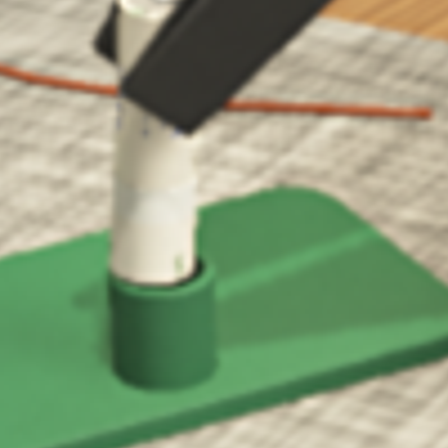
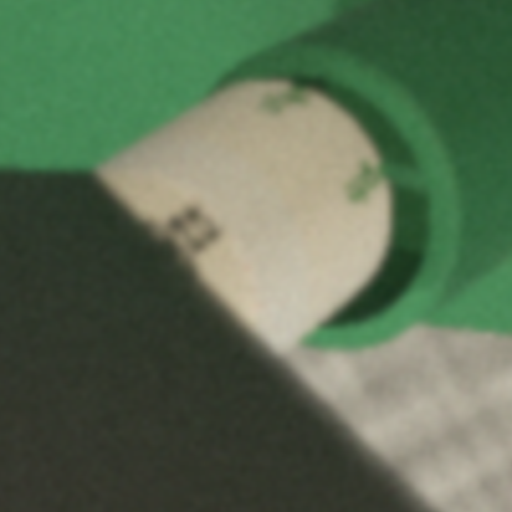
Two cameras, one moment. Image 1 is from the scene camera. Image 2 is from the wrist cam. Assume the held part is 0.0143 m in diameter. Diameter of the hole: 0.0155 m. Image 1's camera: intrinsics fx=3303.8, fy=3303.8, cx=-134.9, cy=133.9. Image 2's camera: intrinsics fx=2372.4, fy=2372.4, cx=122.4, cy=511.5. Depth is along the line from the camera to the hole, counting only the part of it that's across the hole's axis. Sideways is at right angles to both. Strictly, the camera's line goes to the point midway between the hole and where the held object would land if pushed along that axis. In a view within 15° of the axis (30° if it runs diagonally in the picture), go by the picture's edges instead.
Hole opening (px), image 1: [160, 268]
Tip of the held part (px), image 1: [150, 266]
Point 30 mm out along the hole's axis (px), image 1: [153, 112]
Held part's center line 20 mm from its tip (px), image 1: [155, 161]
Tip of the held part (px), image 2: [280, 197]
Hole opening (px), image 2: [313, 203]
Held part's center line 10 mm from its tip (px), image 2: [204, 251]
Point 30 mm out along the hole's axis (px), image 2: [17, 374]
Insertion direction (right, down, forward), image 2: [0.55, -0.38, 0.74]
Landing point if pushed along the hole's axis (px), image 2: [286, 194]
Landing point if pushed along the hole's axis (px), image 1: [150, 270]

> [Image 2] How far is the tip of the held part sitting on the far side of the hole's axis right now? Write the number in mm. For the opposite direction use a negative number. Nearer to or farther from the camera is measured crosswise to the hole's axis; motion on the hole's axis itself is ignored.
1.3

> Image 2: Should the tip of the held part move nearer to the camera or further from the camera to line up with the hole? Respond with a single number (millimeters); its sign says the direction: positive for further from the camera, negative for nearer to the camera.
-1.3

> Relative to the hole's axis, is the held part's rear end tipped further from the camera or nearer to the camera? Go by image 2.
Nearer

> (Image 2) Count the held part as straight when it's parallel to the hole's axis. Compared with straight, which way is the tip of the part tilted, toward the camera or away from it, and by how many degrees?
Away from the camera, 4°
